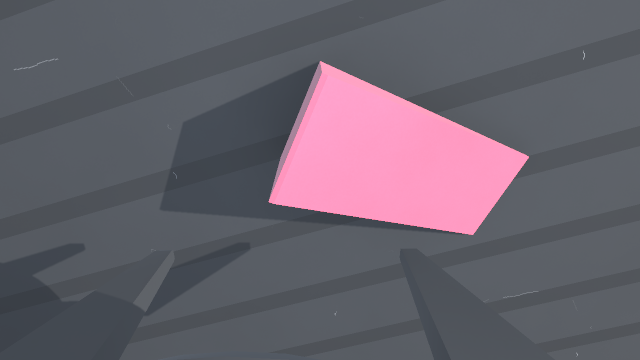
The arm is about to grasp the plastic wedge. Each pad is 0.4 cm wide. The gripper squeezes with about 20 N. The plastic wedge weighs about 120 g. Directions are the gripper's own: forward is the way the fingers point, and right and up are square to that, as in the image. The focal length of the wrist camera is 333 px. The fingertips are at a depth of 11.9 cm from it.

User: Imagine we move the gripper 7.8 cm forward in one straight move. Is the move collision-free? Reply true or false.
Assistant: false
